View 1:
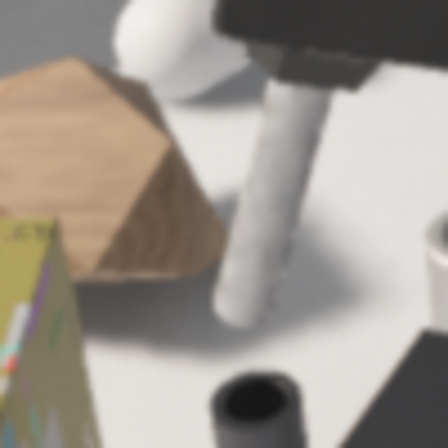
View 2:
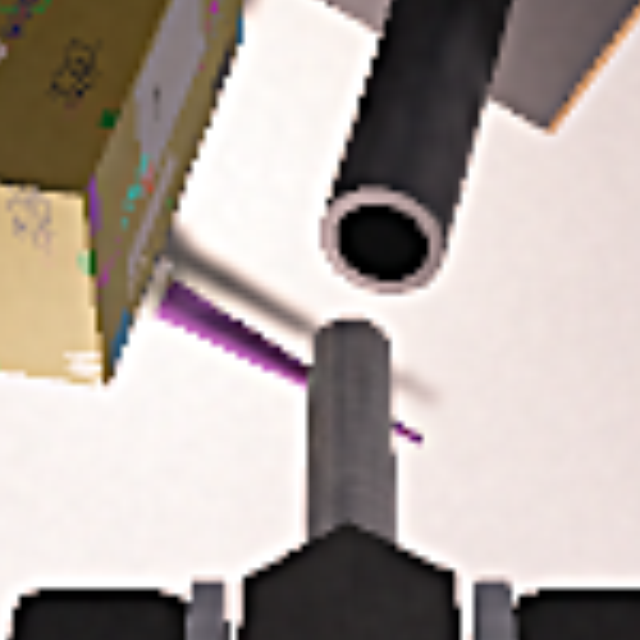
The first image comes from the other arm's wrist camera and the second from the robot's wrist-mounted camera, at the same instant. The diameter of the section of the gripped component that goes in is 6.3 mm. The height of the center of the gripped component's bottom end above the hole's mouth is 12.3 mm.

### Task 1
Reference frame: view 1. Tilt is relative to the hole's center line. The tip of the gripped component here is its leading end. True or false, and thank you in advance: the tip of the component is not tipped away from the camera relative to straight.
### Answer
False
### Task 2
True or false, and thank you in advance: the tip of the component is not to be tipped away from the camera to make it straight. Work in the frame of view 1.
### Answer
True
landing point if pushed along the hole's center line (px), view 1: (255, 399)
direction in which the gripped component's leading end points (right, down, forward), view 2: [0.00, -0.64, 0.77]
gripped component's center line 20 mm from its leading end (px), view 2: (350, 478)
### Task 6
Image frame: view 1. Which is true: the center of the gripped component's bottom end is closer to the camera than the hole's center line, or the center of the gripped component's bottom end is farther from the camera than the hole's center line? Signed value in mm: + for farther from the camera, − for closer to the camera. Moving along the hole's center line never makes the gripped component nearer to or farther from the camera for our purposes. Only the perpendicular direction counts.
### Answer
0
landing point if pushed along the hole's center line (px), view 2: (381, 244)
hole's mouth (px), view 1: (255, 399)
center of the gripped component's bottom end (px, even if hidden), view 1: (242, 310)
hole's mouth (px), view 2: (381, 243)
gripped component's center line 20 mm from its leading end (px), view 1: (277, 179)
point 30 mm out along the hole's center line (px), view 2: (301, 515)
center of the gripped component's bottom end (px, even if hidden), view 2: (350, 348)
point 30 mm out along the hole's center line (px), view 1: (224, 171)
